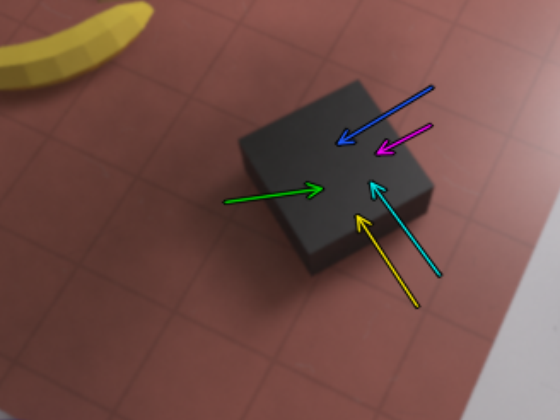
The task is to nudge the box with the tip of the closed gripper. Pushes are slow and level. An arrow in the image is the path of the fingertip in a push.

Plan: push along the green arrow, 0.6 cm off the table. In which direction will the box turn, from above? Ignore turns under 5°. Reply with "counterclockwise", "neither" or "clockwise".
neither

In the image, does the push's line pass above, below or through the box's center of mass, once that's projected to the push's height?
Through it

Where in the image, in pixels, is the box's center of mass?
(335, 177)

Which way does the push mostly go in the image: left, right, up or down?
right
